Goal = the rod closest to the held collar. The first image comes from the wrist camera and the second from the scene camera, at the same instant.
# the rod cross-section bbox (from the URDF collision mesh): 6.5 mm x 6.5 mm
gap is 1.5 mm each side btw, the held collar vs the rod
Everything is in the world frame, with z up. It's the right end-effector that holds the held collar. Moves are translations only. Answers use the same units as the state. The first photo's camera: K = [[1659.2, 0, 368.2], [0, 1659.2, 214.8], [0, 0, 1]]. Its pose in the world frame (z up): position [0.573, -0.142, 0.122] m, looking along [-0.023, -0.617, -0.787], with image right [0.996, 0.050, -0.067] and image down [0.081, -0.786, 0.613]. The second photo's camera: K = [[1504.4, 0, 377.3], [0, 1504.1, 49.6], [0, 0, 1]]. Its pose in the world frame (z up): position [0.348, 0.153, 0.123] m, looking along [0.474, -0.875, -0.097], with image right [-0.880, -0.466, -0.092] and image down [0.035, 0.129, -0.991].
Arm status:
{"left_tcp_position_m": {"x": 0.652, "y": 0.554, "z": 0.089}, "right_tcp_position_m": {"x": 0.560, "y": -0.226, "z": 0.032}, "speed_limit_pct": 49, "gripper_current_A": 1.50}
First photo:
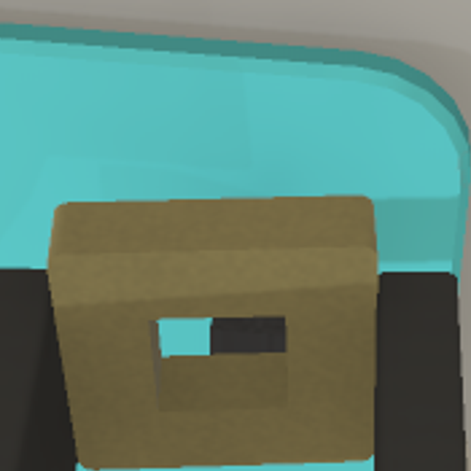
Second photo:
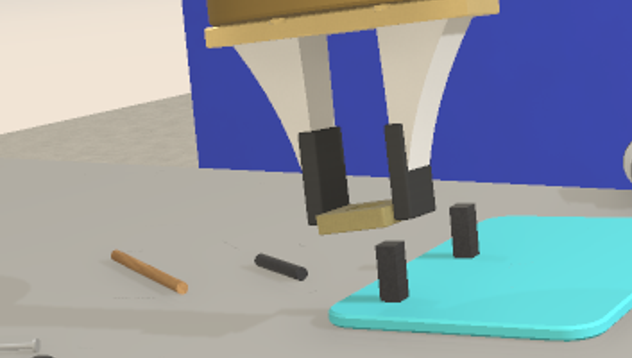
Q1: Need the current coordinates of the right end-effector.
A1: {"x": 0.560, "y": -0.226, "z": 0.032}

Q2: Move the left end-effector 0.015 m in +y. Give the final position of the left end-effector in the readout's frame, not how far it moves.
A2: {"x": 0.652, "y": 0.569, "z": 0.089}
